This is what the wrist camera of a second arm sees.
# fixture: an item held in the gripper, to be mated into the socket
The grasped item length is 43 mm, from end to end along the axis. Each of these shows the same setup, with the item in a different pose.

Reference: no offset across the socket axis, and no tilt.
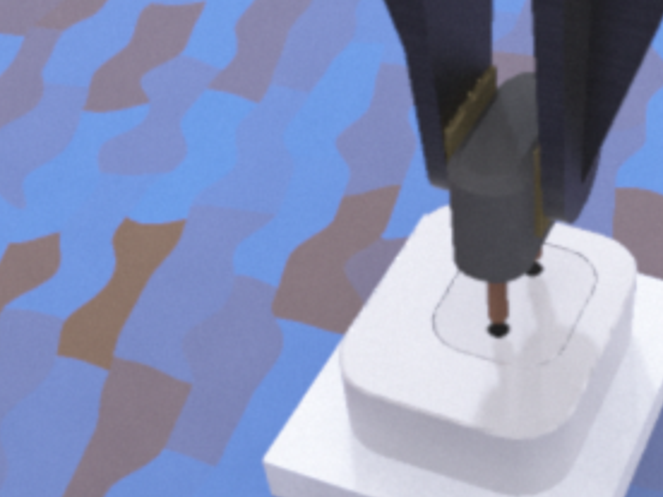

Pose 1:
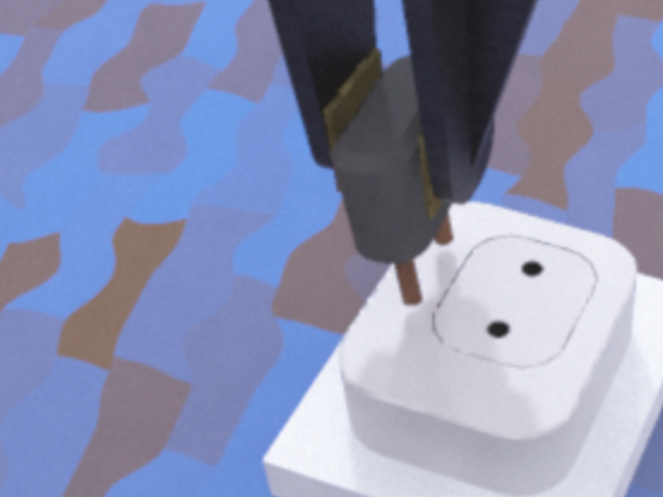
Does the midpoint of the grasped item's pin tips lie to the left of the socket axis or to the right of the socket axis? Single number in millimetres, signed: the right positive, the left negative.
-18.1
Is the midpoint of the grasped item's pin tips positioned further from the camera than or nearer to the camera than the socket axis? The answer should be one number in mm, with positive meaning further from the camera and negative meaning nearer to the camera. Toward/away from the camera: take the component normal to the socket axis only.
7.2
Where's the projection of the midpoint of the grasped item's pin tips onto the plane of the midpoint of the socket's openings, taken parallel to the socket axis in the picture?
x=429, y=277
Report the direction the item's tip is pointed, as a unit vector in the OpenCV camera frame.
[0.08, 0.67, 0.74]

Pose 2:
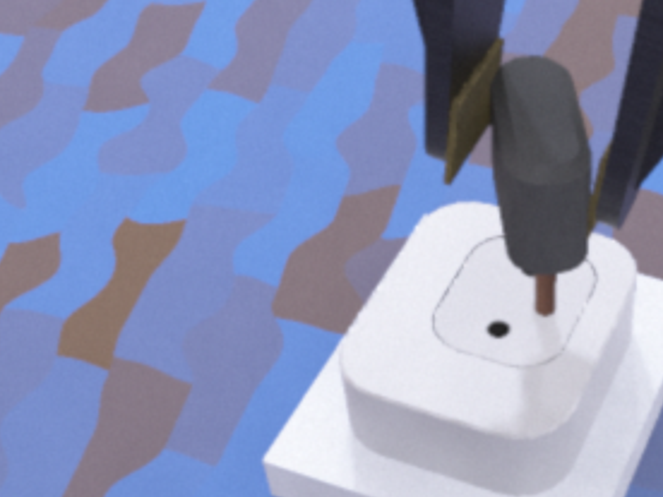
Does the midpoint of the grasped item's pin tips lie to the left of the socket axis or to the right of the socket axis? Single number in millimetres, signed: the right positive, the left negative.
4.8
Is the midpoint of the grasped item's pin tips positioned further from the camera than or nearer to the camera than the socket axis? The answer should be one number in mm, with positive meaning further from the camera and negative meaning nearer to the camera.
-2.0
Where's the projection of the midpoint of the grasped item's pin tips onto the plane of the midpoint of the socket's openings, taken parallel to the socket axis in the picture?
x=538, y=305
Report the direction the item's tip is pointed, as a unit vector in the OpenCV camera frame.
[-0.02, 0.65, 0.76]

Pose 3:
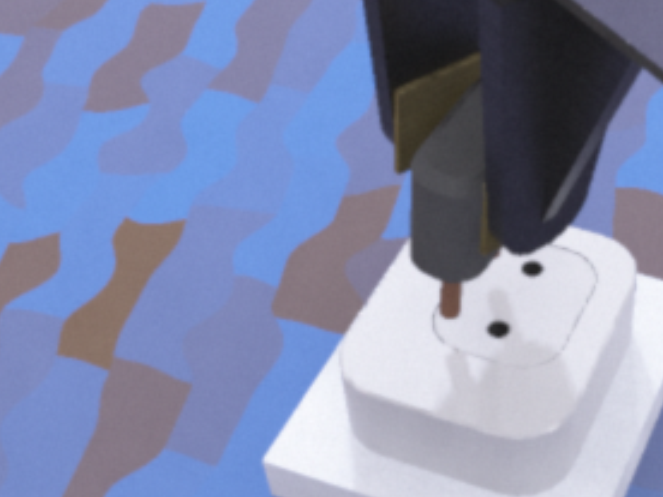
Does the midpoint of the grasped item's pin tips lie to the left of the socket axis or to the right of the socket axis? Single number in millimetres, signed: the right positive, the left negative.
-9.4
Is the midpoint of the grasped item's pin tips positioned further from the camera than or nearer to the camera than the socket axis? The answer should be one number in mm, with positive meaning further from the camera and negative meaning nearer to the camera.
-0.6
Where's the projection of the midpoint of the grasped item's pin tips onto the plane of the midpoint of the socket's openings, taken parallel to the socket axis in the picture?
x=471, y=301
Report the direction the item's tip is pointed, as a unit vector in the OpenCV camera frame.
[-0.11, 0.62, 0.77]

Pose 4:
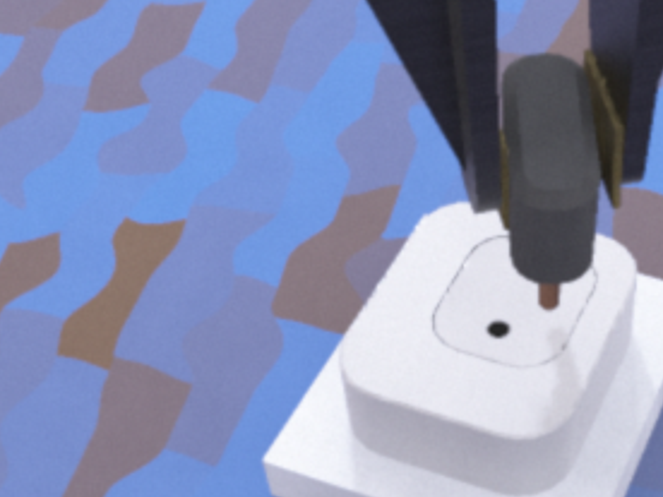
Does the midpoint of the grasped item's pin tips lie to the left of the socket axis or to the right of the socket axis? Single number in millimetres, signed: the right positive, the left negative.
6.1
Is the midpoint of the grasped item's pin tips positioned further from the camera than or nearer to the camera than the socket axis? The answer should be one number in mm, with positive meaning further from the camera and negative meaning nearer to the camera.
-2.7
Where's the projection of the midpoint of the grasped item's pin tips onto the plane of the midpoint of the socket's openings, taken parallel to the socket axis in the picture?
x=544, y=307
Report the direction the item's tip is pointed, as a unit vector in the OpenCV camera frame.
[-0.04, 0.52, 0.85]

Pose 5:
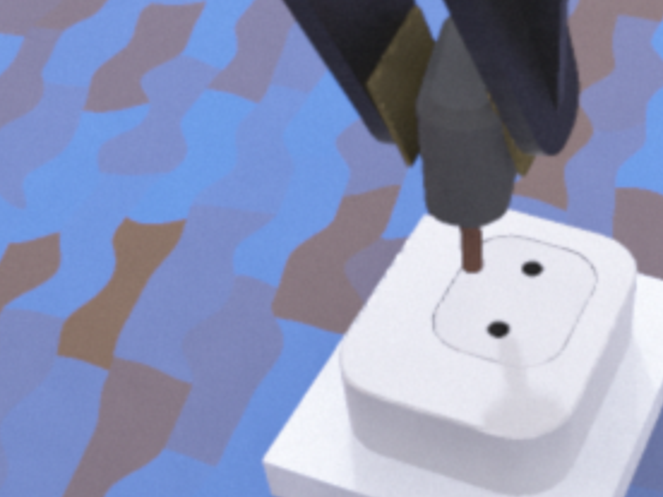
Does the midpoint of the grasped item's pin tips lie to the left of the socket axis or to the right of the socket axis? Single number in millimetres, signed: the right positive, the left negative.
-6.9
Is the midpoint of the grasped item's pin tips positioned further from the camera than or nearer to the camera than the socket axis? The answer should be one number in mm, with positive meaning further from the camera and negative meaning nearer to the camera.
-0.2
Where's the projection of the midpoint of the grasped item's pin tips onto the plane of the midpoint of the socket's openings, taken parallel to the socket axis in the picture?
x=483, y=299
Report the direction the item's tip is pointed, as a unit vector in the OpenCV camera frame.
[-0.02, 0.66, 0.75]

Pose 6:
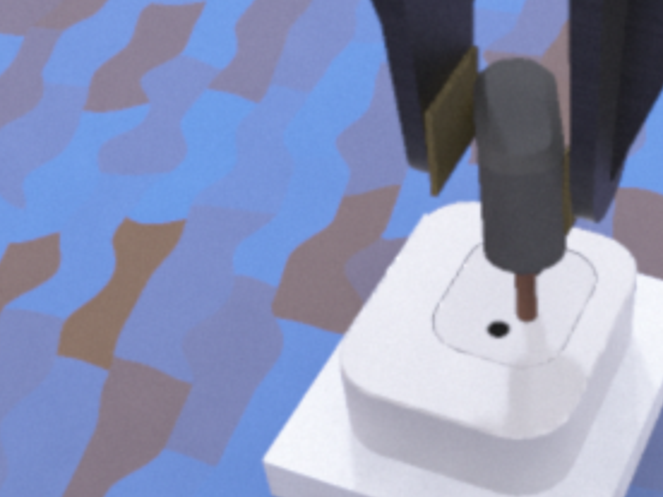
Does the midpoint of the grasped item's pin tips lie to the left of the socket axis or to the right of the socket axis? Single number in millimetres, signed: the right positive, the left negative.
1.8
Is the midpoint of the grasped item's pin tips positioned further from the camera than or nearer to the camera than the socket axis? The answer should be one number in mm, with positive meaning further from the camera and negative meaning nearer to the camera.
-4.9
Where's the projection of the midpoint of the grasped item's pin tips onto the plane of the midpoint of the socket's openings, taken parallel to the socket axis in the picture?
x=524, y=315
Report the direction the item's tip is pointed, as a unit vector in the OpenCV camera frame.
[0.01, 0.72, 0.70]

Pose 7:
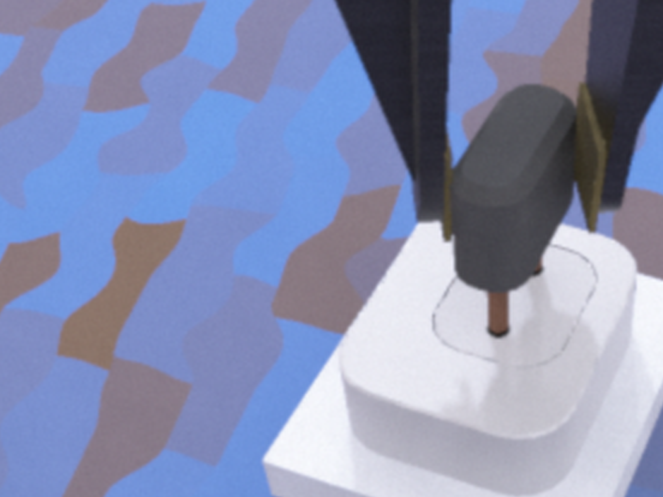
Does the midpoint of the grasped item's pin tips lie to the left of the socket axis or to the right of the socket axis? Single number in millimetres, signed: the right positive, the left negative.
0.0
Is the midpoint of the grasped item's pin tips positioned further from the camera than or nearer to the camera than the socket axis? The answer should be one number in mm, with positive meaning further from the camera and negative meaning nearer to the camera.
0.3
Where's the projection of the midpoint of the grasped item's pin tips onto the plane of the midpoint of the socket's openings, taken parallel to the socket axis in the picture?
x=515, y=297
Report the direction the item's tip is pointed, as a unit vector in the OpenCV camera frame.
[-0.02, 0.66, 0.75]
